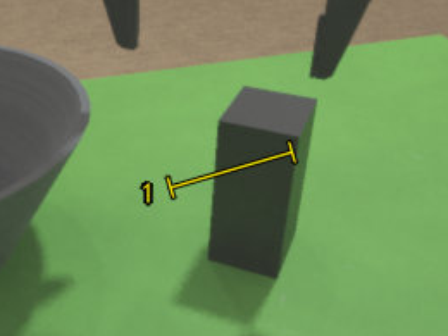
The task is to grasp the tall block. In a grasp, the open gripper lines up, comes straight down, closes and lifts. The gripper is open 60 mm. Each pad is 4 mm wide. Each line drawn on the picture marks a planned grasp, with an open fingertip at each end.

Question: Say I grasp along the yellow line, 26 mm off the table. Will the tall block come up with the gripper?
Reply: No.
